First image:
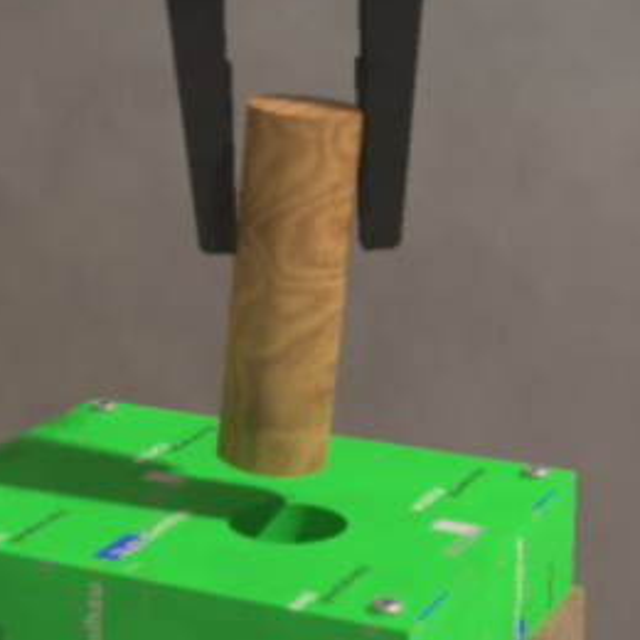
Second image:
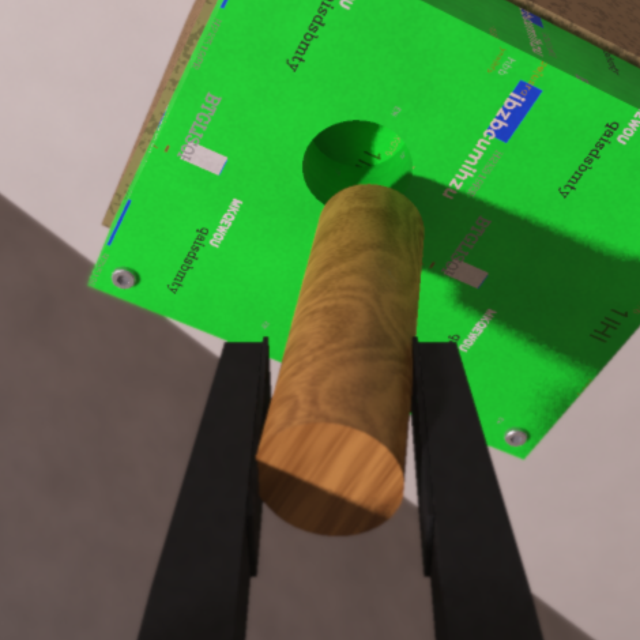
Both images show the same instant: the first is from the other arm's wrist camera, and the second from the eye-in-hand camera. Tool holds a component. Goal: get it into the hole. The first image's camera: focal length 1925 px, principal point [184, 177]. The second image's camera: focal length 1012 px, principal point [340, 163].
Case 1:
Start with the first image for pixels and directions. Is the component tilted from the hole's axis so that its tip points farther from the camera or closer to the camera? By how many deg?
Farther, 4°

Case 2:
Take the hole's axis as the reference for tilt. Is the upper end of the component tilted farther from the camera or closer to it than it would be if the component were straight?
closer

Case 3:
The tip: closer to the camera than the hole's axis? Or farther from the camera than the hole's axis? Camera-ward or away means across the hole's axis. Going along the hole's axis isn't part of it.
Farther

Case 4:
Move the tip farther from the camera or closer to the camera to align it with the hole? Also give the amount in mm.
Closer, 6.9 mm

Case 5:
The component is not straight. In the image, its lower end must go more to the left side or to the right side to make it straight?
right

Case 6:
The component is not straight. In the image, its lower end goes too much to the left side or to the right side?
left
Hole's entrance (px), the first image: [287, 522]
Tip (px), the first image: [271, 455]
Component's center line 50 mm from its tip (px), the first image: [300, 159]
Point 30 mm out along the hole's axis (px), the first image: [289, 341]
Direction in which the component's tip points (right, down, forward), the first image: [-0.08, 0.97, 0.23]
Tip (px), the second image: [371, 231]
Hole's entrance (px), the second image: [357, 168]
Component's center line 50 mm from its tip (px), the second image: [336, 432]
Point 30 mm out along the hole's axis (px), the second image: [353, 272]
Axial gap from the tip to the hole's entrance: 8.9 mm
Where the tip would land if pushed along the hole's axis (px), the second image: [371, 202]
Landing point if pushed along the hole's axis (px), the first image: [270, 508]

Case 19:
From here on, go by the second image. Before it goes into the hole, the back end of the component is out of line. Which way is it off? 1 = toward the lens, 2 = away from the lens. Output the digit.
1
